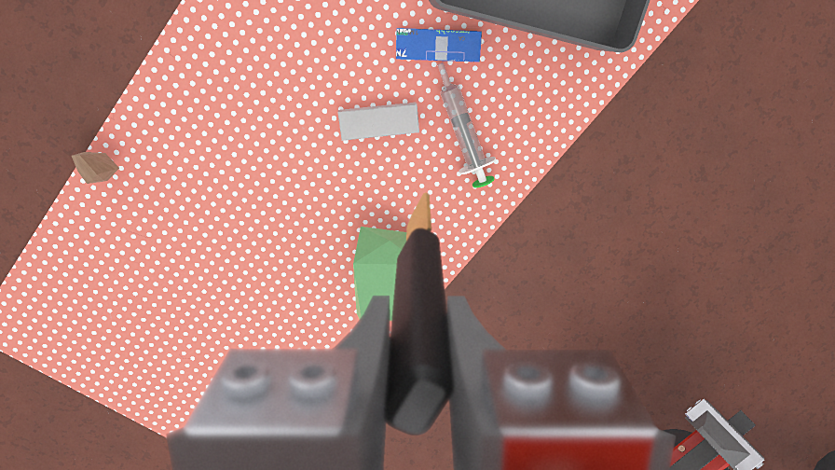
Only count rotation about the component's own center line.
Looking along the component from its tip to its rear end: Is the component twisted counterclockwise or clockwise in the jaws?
counterclockwise

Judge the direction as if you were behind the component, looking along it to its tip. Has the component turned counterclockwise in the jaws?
no
